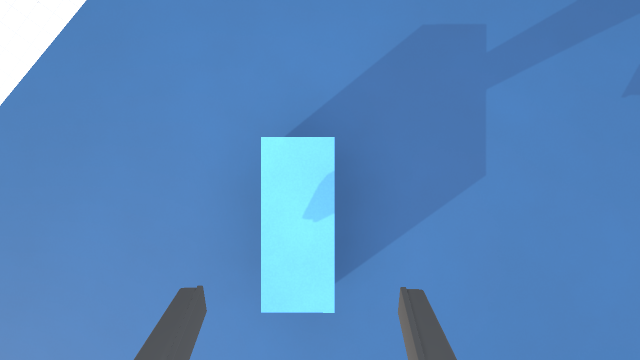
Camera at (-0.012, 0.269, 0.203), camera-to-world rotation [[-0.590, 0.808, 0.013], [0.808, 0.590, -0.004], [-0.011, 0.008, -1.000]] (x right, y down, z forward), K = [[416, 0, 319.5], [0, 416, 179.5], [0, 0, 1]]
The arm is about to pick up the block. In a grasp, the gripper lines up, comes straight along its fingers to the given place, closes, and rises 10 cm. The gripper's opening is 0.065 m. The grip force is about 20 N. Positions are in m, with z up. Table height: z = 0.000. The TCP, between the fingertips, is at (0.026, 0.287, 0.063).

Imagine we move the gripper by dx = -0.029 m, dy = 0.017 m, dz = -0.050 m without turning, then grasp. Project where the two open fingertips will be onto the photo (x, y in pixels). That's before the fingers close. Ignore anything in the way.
(303, 236) and (446, 237)

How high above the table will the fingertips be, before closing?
0.014 m

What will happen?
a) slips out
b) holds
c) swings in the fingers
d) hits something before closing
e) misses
d

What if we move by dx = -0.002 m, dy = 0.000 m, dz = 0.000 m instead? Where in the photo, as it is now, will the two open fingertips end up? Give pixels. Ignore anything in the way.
(208, 293) and (402, 294)
